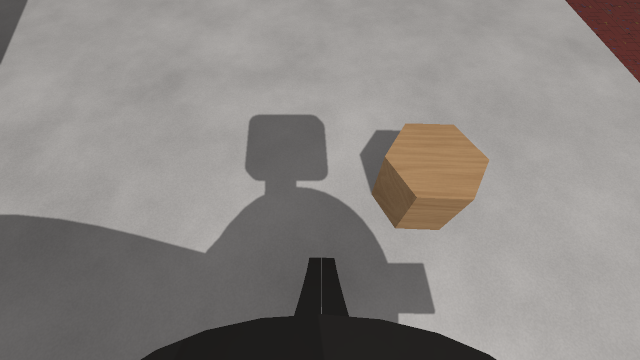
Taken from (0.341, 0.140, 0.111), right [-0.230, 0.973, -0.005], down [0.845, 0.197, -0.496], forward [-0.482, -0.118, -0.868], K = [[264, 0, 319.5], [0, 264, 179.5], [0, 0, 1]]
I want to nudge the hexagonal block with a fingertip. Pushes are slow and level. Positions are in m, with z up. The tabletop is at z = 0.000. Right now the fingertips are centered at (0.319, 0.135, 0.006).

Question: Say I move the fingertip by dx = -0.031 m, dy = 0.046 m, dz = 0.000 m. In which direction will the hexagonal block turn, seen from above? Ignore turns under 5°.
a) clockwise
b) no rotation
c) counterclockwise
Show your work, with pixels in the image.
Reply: The push goes from (321, 265) to (443, 216).
In the image, it goes mostly right.
The center of mass is at (422, 179). Projected to the push's height, it's at (416, 189).
The push's line passes below the center of mass.
Pushing right, below the center of mass, turns it counterclockwise.
Answer: c
